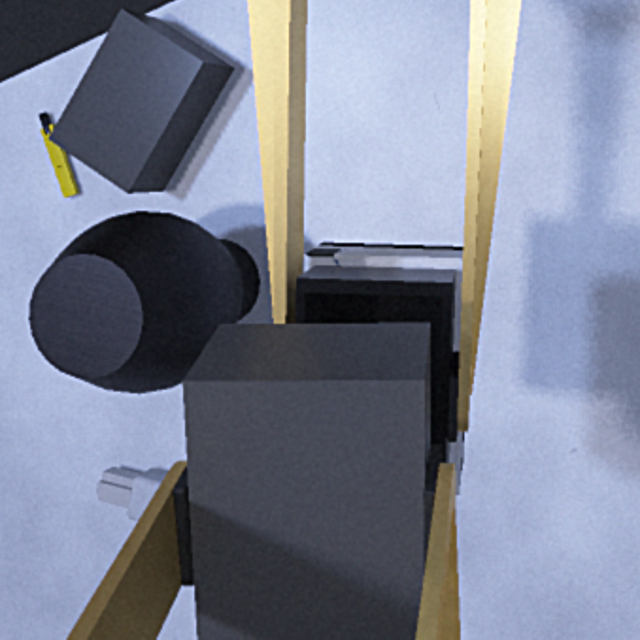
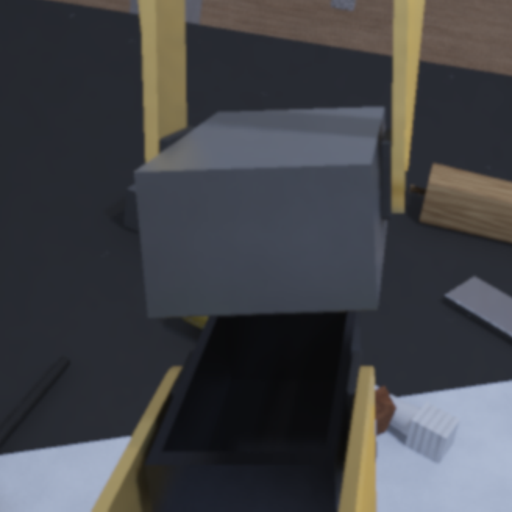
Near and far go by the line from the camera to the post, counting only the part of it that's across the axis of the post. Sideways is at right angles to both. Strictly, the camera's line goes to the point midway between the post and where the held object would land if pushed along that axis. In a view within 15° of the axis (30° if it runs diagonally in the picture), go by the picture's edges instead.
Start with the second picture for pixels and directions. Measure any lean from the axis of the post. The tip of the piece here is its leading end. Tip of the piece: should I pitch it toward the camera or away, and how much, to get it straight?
Away, 11°

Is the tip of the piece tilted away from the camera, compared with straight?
No

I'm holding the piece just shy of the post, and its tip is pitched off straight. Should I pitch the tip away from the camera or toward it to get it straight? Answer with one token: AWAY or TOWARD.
AWAY

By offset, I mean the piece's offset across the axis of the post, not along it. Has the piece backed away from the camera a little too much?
Yes

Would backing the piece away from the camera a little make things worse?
Yes

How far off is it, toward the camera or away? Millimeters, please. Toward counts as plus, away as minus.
-5.1 mm

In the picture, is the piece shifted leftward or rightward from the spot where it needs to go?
It's shifted rightward.

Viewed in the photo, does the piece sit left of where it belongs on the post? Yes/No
No

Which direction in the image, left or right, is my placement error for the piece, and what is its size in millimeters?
Right, 6.1 mm
